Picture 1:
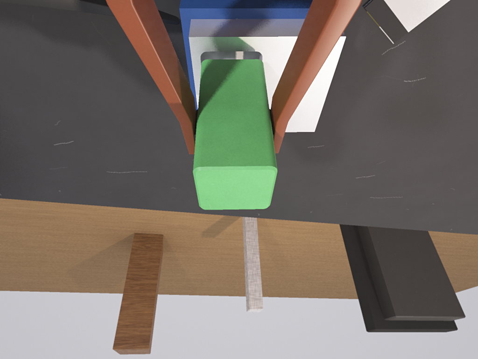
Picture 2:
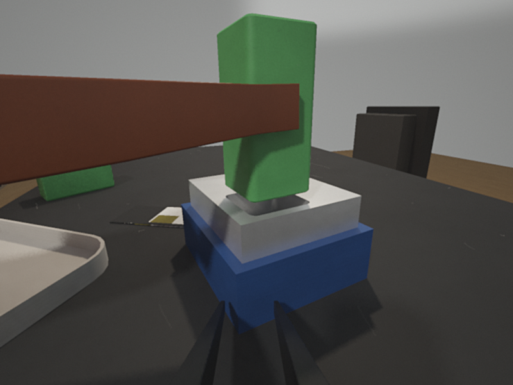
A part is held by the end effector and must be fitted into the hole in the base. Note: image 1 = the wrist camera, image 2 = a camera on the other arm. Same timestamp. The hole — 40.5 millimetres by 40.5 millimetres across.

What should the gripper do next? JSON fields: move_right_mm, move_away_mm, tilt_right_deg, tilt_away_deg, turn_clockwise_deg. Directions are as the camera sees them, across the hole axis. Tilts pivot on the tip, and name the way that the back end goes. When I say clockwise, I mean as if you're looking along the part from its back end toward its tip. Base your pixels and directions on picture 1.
{"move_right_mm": -0.5, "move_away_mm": 0.0, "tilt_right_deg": 0, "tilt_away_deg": 0, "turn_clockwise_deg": 0}
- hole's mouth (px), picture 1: [231, 78]
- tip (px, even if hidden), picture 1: [232, 84]
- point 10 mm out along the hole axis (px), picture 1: [231, 87]
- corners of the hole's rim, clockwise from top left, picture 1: [199, 51], [263, 51], [258, 101], [204, 101]
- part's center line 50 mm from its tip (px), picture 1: [233, 139]
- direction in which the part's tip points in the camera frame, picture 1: [-0.02, -0.82, 0.58]
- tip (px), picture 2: [265, 188]
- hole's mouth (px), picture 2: [265, 198]
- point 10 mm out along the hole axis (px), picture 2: [265, 183]
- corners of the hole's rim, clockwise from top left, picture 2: [223, 195], [275, 185], [313, 202], [252, 217]
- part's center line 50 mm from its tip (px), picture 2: [264, 102]
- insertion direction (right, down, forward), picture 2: [0.03, 0.95, 0.31]
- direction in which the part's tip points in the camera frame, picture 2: [0.02, 0.95, 0.32]
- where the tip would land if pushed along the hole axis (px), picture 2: [265, 198]
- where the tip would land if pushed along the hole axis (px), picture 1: [232, 78]
